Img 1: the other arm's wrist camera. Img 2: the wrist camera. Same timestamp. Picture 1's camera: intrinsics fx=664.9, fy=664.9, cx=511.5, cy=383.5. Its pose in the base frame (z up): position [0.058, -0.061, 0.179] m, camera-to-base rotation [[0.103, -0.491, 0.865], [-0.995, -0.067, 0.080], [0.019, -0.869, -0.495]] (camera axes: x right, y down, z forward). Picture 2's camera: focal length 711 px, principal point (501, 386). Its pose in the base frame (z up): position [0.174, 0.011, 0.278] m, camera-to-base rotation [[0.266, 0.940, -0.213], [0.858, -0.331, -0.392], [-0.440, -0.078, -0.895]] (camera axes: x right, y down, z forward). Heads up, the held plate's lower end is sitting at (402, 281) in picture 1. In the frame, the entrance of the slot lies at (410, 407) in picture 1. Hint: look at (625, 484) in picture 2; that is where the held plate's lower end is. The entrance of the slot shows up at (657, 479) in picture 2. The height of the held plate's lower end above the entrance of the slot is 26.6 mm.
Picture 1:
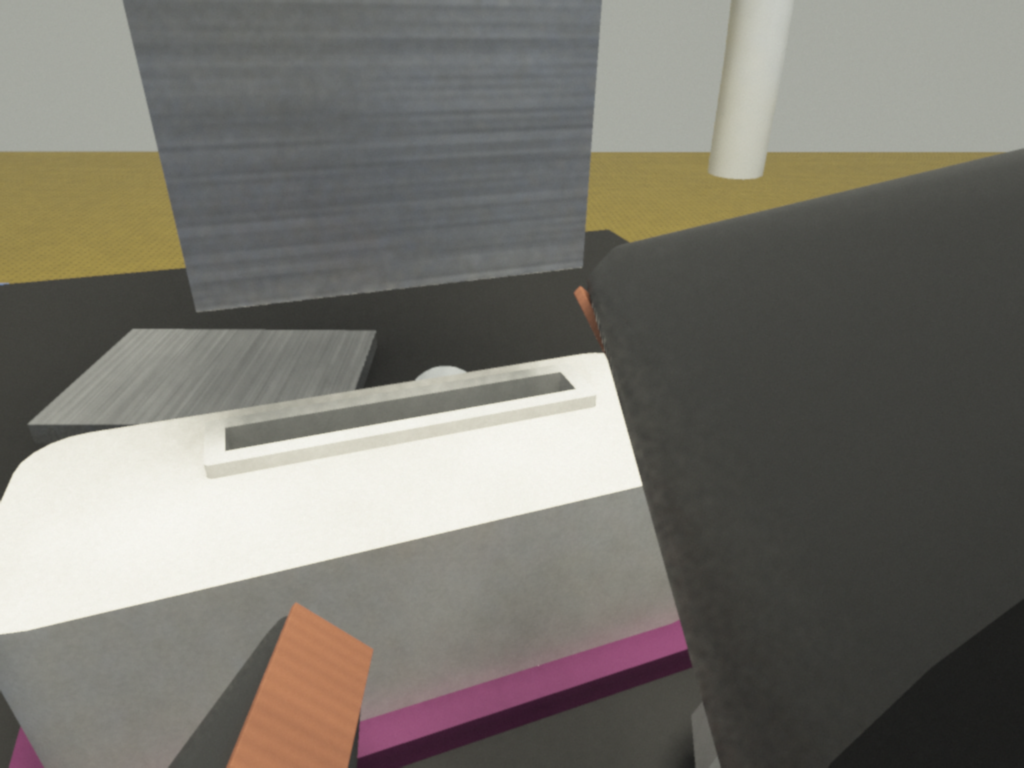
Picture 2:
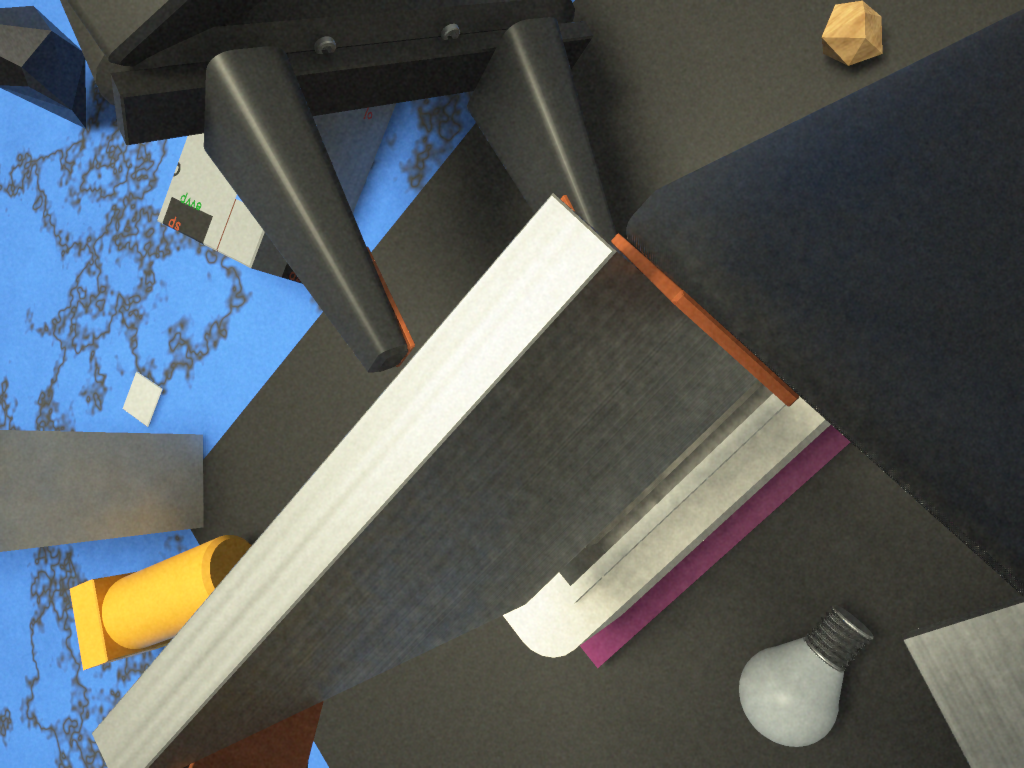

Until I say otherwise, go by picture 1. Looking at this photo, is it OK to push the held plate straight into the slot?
Yes. It's lined up and straight, so push it straight in.
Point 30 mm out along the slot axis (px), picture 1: (401, 263)
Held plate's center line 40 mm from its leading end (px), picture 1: (385, 29)
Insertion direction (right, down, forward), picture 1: [-0.02, 0.87, 0.50]
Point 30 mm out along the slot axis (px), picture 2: (621, 484)
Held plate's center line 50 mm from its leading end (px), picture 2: (525, 499)
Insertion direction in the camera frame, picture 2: [0.44, 0.08, 0.89]
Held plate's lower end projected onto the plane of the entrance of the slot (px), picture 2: (657, 479)
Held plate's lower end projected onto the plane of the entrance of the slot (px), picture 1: (411, 407)
